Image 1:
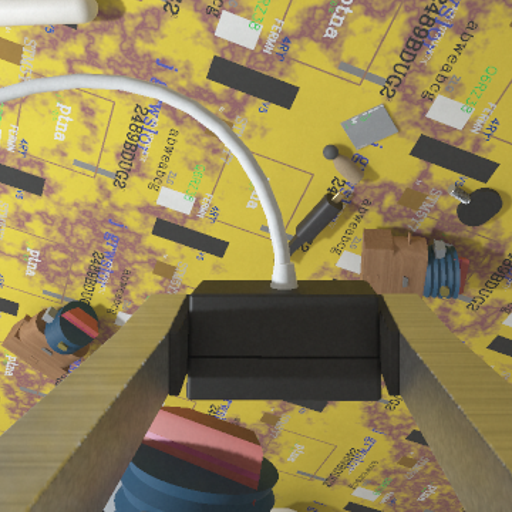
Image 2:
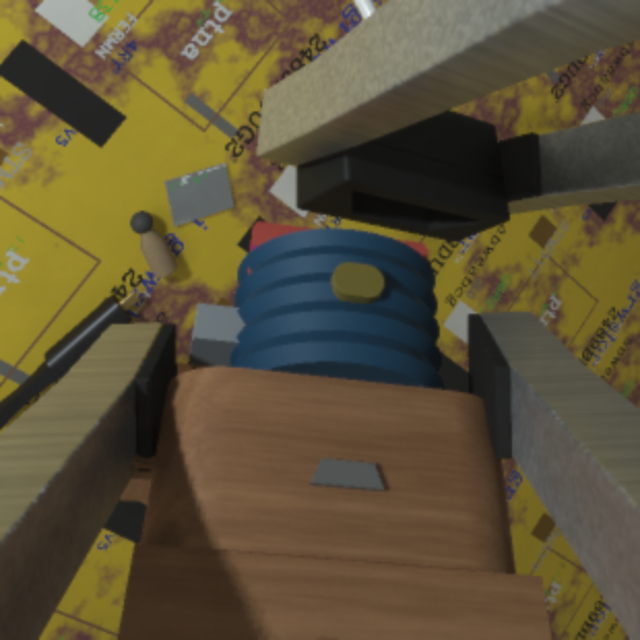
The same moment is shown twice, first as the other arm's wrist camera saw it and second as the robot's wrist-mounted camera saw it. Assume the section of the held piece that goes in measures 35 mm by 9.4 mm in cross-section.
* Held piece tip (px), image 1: (211, 421)
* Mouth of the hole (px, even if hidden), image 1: (284, 385)

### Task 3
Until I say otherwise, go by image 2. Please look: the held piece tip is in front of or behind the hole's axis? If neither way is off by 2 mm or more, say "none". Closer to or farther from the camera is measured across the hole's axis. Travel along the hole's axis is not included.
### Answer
In front

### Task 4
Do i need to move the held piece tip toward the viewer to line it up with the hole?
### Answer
No
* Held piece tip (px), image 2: (336, 243)
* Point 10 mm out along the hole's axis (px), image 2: (411, 260)

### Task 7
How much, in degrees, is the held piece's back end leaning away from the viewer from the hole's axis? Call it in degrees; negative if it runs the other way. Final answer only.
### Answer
-13.9

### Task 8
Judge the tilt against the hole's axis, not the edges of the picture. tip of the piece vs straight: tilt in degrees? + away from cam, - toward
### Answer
+13.9°

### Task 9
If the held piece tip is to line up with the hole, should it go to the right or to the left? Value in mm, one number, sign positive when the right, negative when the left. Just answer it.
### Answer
15.0

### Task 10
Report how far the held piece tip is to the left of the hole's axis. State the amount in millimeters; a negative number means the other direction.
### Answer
15.0
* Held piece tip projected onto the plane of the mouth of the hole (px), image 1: (211, 383)

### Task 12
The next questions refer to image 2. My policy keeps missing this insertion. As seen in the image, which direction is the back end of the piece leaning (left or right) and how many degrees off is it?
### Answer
Left, 2.2 degrees

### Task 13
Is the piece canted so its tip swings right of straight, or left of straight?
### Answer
Right

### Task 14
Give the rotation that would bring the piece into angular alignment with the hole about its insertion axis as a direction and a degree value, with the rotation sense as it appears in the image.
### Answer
clockwise 24.0 deg

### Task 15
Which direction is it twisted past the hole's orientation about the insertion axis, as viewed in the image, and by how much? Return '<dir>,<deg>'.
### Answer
counterclockwise,24.0
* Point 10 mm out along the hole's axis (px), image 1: (284, 428)
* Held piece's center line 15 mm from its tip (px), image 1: (197, 490)
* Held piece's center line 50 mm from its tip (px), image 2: (330, 532)
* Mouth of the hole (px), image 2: (407, 214)
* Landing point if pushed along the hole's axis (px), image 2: (335, 201)
